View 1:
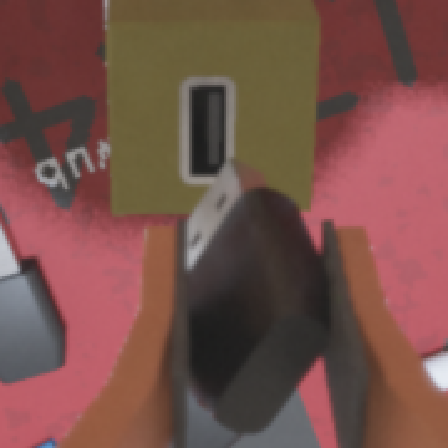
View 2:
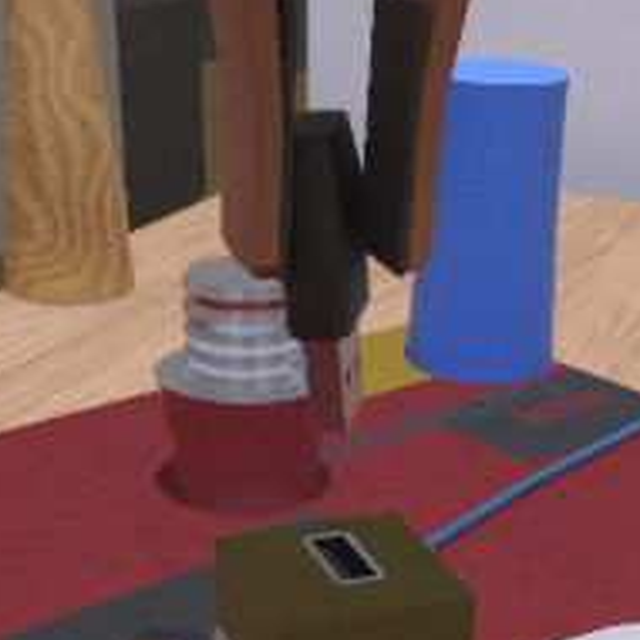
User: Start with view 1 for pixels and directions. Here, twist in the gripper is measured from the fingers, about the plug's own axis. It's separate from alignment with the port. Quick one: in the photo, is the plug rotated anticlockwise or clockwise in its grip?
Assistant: It's rotated clockwise in its grip.
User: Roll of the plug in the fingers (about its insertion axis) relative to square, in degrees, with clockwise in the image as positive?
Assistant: 32°
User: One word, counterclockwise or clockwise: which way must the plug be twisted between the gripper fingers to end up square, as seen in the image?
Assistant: counterclockwise
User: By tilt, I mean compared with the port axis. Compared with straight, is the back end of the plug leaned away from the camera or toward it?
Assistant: Away from the camera
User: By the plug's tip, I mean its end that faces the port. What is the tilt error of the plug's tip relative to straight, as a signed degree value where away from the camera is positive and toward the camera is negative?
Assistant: -2°
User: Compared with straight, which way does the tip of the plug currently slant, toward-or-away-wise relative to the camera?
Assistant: Toward the camera
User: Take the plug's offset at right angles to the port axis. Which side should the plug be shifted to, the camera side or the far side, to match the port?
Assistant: The camera side, 2 mm.
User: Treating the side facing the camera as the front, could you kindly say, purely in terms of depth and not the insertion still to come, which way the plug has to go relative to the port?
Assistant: Toward the front
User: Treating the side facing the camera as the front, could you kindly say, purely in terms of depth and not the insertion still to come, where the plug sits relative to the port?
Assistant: Behind it
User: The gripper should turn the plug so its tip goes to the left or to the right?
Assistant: So the tip goes to the right.
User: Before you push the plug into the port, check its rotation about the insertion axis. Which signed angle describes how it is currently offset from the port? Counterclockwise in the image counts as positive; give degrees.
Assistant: -31°
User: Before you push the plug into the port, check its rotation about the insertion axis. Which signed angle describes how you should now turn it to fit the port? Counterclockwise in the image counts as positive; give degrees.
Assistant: +31°
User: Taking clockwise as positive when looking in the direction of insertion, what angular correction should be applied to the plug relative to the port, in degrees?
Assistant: -31°
